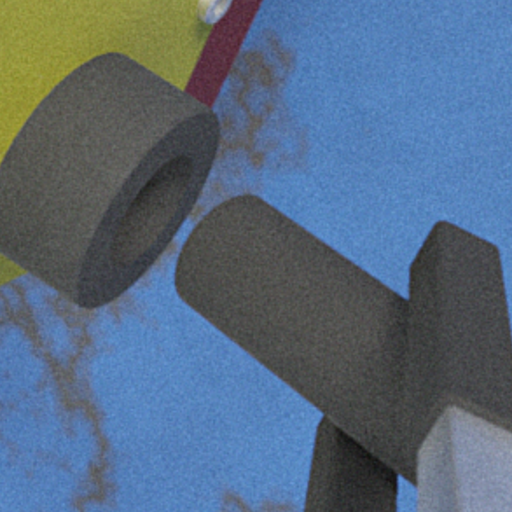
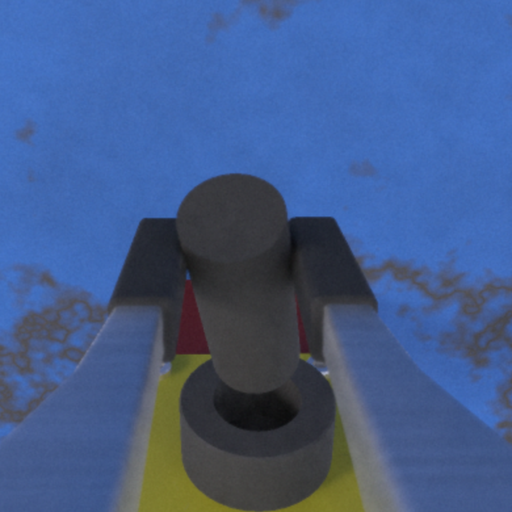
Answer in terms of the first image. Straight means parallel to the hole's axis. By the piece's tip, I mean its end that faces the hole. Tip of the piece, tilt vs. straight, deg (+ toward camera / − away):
-21°

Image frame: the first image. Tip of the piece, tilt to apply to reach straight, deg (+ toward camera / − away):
21°

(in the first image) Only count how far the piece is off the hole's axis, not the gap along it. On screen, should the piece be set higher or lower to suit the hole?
lower

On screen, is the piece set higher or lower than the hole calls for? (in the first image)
higher

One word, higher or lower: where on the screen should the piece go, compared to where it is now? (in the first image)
lower

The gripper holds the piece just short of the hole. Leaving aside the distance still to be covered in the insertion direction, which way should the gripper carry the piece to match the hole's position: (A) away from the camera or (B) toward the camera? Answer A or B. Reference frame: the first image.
B

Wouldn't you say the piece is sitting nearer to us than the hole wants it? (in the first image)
No
